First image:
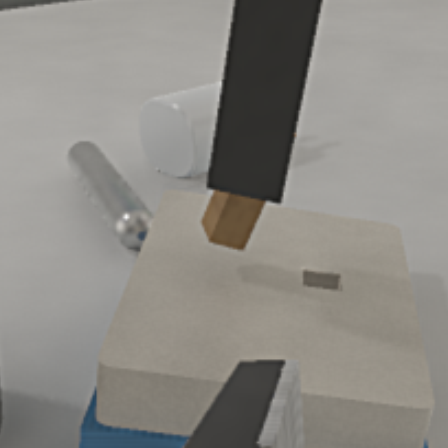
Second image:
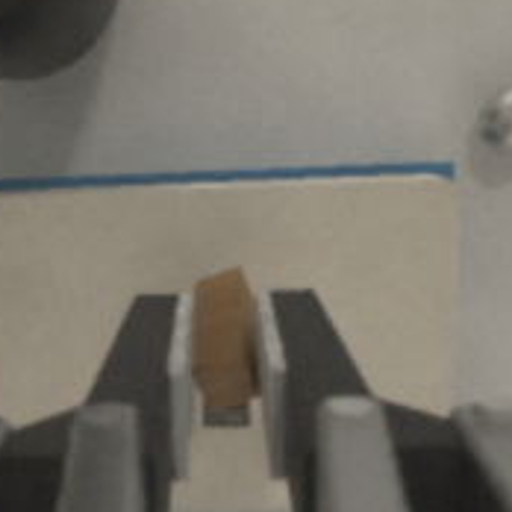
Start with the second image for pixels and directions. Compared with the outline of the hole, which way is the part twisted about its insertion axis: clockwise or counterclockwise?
It's twisted counterclockwise.

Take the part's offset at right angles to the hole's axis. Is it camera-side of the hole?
Yes.

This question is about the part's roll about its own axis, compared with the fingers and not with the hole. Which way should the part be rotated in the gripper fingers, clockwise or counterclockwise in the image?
Clockwise

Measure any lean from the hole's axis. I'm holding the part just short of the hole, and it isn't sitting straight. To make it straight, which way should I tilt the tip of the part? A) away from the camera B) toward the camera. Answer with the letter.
A

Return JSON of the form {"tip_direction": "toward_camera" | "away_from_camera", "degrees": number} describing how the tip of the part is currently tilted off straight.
{"tip_direction": "toward_camera", "degrees": 16.3}

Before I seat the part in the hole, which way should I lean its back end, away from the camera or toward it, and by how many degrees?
Toward the camera, by 16.3 degrees.
